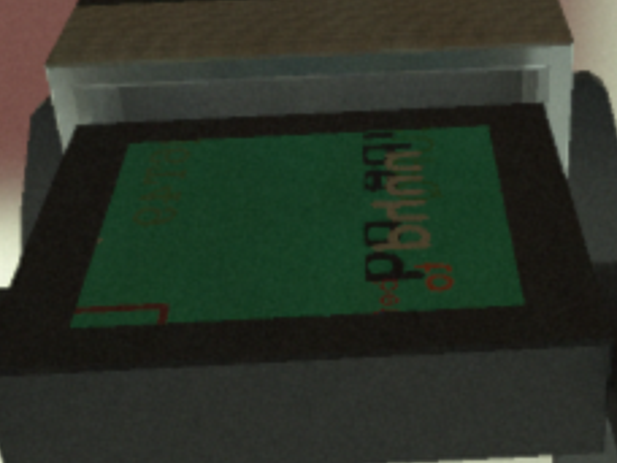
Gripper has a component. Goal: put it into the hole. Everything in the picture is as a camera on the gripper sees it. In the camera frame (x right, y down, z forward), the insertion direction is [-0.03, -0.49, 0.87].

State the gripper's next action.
It's lined up and straight, so slide it straight in.
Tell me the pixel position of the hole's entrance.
(316, 135)
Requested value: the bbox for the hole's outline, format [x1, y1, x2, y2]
[83, 73, 539, 194]
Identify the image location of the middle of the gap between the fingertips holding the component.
(309, 287)
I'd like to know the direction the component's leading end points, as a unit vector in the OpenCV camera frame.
[-0.04, -0.49, 0.87]
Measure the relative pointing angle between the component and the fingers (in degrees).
1°
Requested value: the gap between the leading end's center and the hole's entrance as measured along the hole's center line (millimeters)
5.5 mm
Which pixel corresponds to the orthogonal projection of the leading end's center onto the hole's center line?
(315, 161)
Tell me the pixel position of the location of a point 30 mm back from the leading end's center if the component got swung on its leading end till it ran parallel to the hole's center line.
(303, 342)
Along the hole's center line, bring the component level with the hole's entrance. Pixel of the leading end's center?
(316, 135)
